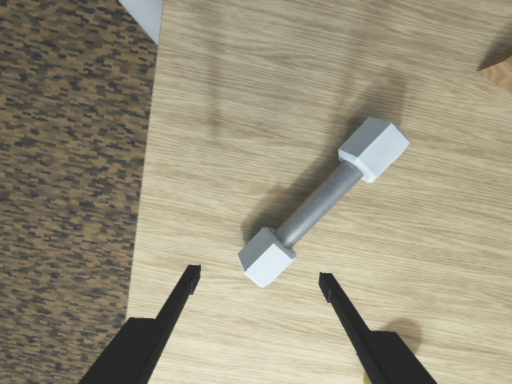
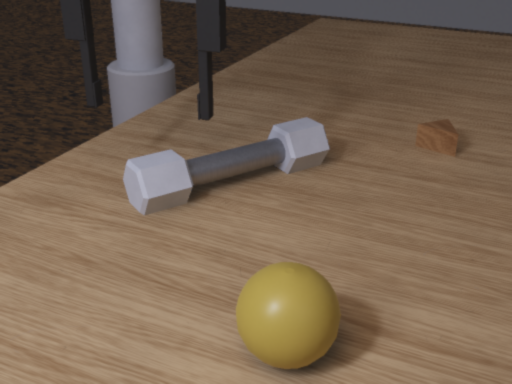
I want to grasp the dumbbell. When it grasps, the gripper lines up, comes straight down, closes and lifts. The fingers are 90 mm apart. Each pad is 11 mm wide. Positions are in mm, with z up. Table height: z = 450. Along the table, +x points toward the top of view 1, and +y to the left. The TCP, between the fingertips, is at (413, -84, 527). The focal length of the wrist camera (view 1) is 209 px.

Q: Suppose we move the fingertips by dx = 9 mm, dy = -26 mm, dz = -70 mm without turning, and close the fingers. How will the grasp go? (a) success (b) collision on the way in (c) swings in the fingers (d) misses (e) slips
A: c

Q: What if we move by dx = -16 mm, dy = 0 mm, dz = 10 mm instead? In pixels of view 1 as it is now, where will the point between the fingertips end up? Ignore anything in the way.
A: (260, 302)

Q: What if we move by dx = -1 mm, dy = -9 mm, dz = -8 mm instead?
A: (270, 270)
